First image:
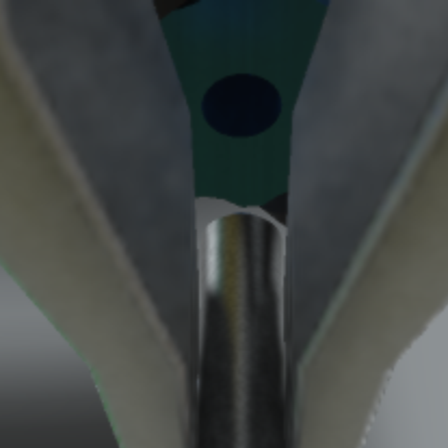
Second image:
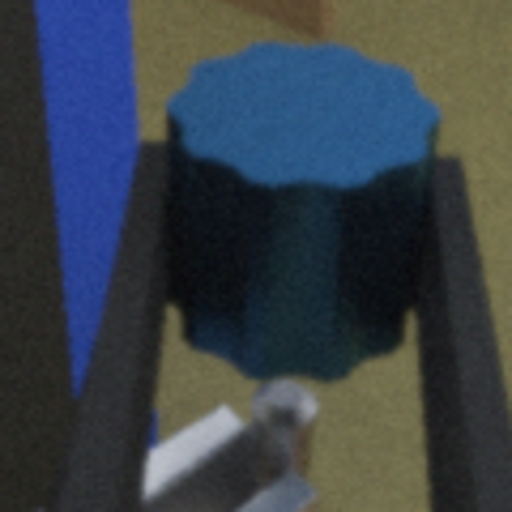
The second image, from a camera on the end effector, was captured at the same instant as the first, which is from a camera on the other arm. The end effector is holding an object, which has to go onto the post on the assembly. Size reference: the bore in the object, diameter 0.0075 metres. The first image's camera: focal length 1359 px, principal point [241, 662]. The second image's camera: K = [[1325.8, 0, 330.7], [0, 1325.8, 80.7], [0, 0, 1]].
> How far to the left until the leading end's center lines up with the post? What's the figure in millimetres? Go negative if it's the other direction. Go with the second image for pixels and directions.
0.0
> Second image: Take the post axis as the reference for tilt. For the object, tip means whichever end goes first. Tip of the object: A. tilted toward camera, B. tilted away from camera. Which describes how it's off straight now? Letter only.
A
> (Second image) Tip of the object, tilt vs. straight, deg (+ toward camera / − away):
2.4°
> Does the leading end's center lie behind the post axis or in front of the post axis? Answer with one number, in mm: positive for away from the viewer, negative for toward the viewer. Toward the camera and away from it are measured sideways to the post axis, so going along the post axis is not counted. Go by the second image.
0.0
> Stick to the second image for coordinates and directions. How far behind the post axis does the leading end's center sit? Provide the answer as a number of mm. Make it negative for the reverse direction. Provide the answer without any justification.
0.0
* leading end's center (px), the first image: [241, 106]
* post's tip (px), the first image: [241, 228]
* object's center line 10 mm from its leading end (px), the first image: [238, 30]
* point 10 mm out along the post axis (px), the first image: [241, 142]
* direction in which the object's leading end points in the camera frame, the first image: [0.04, 0.90, -0.42]
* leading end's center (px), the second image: [292, 296]
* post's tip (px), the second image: [285, 394]
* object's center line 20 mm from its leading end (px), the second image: [302, 135]
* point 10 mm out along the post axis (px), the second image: [290, 327]
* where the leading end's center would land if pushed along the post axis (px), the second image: [285, 394]
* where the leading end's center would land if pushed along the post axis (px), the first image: [241, 228]
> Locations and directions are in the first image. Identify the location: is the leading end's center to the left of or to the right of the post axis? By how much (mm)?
0.0 mm
